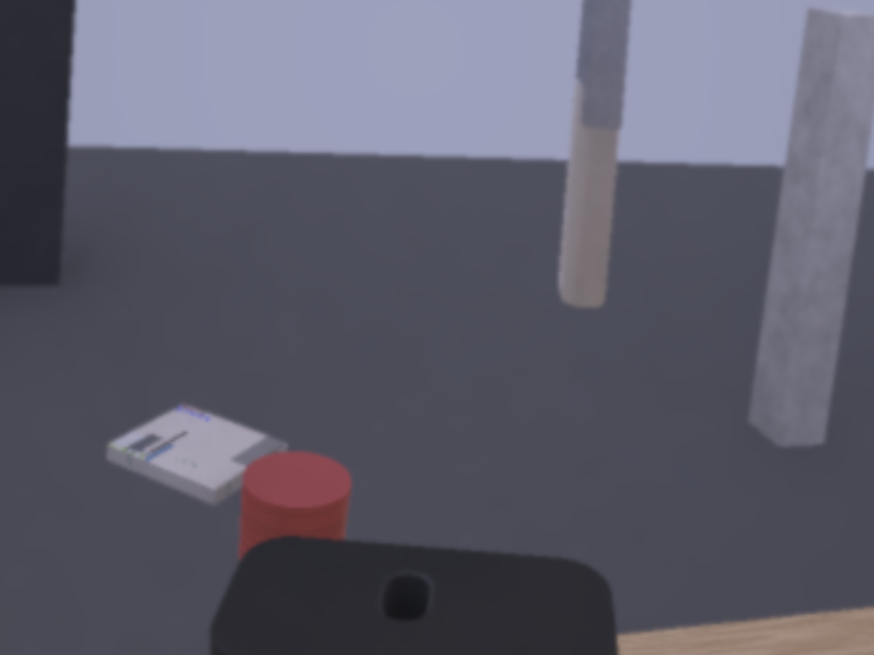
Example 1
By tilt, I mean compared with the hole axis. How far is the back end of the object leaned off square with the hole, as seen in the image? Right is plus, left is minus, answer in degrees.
2°
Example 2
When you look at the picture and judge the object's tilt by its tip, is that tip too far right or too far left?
The tip is too far left.
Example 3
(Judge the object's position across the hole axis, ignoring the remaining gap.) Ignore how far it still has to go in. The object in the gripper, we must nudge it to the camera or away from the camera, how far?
To the camera, 3.5 mm.
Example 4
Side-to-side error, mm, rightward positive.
15.7 mm
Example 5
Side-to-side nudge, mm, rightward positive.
-15.7 mm
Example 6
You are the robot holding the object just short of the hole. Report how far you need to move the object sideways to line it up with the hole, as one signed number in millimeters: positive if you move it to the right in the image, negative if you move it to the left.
-15.7 mm
